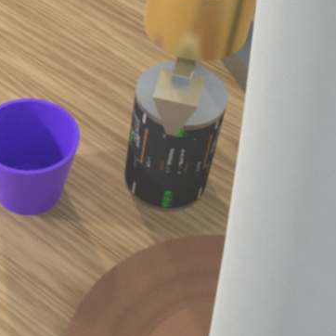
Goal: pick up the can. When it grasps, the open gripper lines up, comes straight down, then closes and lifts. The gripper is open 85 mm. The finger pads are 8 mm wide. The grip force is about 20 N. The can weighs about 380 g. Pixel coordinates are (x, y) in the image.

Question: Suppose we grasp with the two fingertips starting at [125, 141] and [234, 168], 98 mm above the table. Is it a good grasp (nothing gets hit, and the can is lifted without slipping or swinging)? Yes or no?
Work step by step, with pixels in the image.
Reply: Way in: clear.
Between the pads: nothing. They close 15 mm to the side of it.
Answer: No
